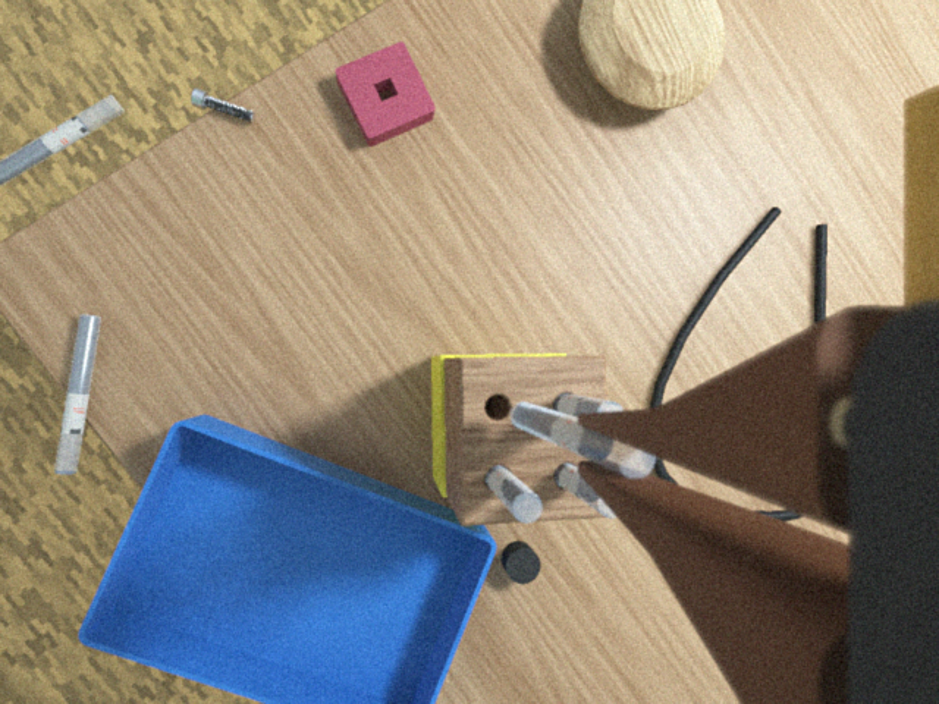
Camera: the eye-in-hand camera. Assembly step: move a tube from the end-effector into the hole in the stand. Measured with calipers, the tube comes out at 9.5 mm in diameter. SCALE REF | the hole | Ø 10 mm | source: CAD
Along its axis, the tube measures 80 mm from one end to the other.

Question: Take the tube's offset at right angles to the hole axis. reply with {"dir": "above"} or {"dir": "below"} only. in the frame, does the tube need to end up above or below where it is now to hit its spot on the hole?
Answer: {"dir": "above"}
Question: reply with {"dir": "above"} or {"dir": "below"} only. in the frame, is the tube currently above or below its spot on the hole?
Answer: {"dir": "below"}
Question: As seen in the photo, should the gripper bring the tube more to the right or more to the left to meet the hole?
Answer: It should bring it more to the left.
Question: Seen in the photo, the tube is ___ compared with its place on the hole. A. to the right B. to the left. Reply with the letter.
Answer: A
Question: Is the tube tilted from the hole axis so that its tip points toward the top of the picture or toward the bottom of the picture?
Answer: up
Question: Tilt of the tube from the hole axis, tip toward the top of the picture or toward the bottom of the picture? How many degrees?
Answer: 2° up
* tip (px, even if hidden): [522, 415]
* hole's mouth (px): [497, 407]
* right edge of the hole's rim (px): [510, 407]
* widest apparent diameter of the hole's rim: 26 px
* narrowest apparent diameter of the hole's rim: 25 px
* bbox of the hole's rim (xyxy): [484, 394, 510, 420]
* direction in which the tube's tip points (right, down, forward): [-0.23, -0.01, 0.97]
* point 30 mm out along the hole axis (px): [515, 414]
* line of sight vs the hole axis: 12°
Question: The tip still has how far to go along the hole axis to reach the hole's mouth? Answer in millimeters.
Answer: Can't tell exactly from nearly end-on: roughly 4 to 28 mm. A look from the side would help.
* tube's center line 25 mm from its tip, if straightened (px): [541, 422]
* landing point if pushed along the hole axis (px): [512, 411]
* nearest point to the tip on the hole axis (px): [506, 411]
